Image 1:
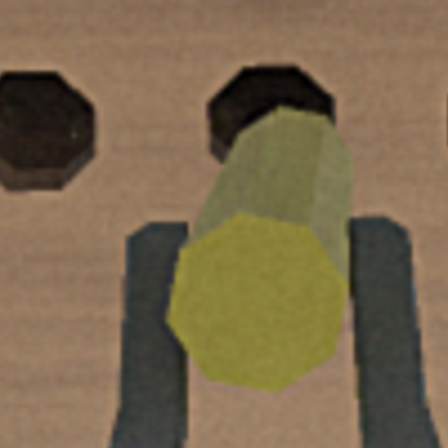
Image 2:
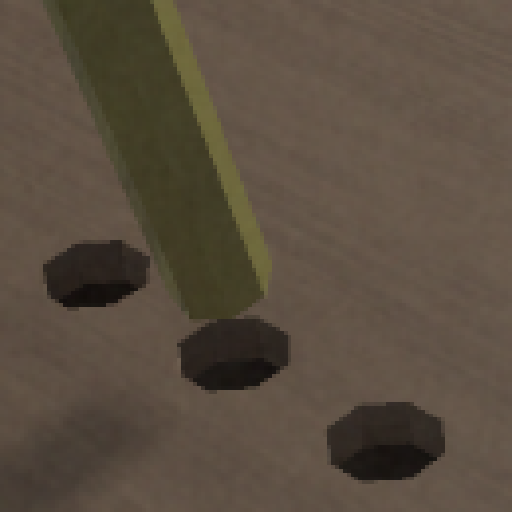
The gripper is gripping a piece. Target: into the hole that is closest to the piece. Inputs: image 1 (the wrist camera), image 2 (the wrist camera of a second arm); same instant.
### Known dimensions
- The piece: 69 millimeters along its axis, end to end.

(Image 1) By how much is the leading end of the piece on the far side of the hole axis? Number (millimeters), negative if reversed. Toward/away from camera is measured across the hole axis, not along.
1

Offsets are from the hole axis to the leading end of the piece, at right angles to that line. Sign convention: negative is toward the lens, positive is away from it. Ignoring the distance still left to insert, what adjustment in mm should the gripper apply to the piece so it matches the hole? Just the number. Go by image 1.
-1

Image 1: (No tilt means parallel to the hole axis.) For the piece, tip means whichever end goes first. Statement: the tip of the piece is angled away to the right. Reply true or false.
true

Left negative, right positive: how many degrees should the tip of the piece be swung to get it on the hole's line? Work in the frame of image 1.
-2°

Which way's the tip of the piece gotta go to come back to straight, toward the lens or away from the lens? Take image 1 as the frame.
Toward
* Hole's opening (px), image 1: (271, 125)
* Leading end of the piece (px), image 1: (292, 168)
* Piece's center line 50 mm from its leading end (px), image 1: (269, 254)
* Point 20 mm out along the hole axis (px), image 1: (274, 205)
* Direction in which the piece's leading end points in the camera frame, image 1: [0.05, 0.00, 1.00]
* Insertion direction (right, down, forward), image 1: [0.00, -0.25, 0.97]
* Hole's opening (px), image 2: (233, 353)
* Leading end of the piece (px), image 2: (221, 281)
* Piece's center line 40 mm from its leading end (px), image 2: (110, 5)
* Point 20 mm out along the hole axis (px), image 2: (211, 200)
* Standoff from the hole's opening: 8 mm
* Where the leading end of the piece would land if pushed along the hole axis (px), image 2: (229, 342)
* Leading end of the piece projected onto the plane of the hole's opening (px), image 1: (290, 136)

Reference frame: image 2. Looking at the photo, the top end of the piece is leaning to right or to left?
left

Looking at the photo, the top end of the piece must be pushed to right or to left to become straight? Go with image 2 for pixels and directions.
right
